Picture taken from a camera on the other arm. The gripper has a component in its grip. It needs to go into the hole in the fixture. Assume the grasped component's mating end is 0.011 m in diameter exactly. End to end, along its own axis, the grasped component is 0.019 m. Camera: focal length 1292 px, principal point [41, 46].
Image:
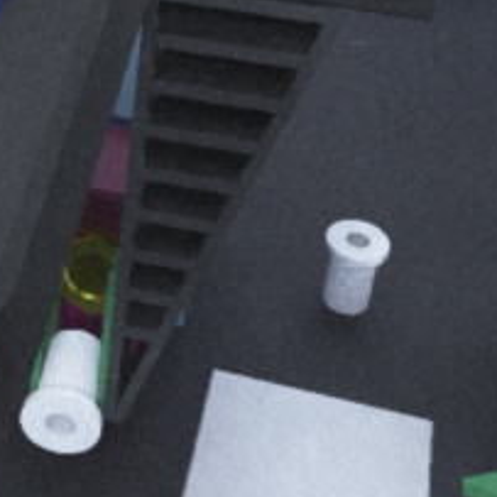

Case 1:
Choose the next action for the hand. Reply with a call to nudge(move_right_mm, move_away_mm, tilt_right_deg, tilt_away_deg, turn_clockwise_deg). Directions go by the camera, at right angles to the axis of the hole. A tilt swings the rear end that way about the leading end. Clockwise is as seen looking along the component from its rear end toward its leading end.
nudge(-1.4, 1.2, -4, 1, 0)
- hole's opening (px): [93, 277]
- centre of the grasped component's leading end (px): [76, 350]
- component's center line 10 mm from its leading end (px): [68, 388]
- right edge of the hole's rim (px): [118, 285]
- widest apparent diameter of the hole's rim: 54 px
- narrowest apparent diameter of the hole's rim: 40 px
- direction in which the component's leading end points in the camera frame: [0.18, -0.52, 0.84]
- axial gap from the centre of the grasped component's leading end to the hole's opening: 22.5 mm
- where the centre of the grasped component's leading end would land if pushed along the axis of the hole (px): [100, 275]
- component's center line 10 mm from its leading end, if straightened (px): [64, 388]
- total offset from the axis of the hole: 1.8 mm
